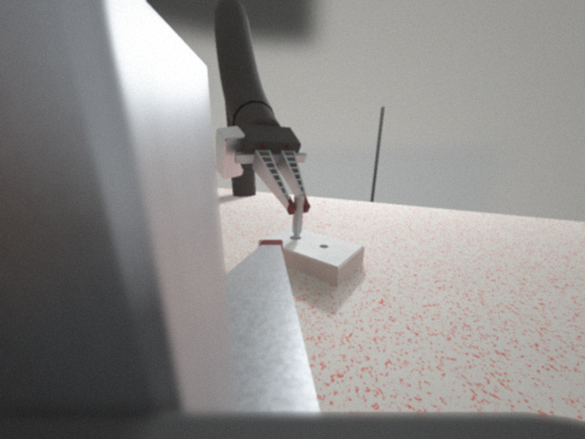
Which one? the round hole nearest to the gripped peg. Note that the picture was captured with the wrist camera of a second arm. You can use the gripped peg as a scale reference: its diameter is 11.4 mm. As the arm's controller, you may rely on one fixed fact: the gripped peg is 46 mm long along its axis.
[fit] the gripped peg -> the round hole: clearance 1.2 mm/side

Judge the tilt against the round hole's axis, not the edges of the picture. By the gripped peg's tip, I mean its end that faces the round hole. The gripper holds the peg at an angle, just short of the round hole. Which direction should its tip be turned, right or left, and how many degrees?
Right, 3 degrees
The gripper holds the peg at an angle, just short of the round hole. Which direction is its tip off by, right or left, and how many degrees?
Left, 3 degrees
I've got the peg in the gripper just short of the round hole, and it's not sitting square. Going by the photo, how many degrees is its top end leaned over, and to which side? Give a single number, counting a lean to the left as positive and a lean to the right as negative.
-3°
